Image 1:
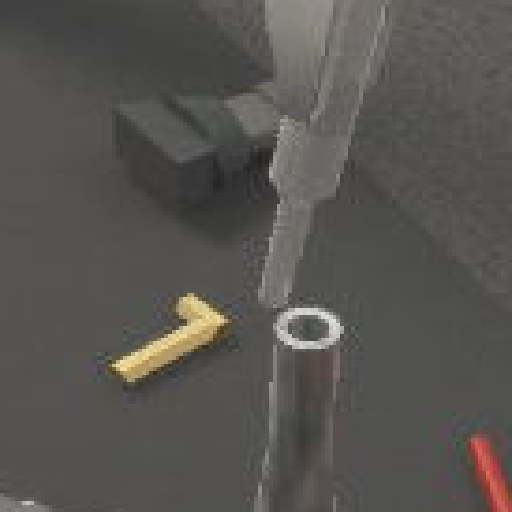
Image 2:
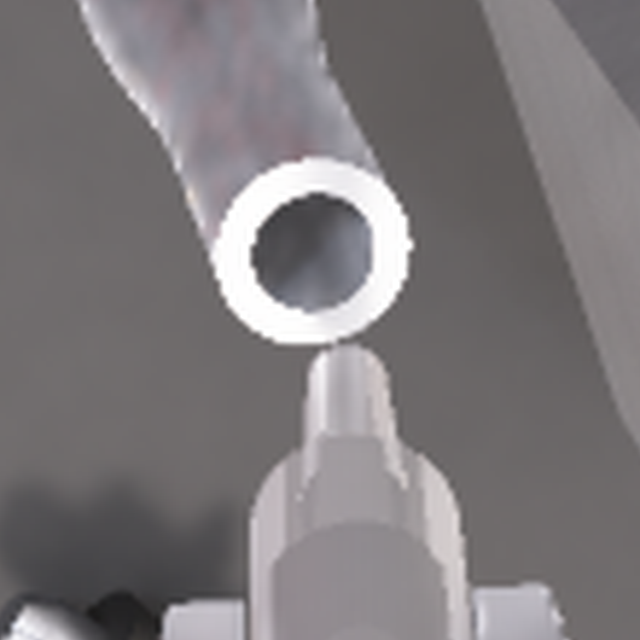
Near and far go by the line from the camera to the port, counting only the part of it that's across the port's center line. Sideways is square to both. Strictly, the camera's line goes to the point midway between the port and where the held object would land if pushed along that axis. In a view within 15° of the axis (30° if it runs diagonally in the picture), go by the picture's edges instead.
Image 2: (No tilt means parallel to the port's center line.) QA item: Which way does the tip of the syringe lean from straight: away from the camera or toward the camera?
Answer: The tip leans 8.4° away from the camera.
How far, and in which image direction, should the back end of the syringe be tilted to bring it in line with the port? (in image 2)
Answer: 6.7° to the right
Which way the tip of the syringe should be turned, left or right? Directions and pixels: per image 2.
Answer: It should be turned to the left.
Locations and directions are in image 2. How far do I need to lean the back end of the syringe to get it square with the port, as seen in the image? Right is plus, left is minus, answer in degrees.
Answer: 6.7°
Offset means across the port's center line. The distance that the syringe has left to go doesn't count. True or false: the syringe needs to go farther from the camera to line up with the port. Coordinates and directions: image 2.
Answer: False
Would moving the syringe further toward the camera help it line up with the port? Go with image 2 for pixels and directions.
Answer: Yes
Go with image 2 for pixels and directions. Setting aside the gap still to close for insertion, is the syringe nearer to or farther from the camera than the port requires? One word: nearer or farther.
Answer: farther
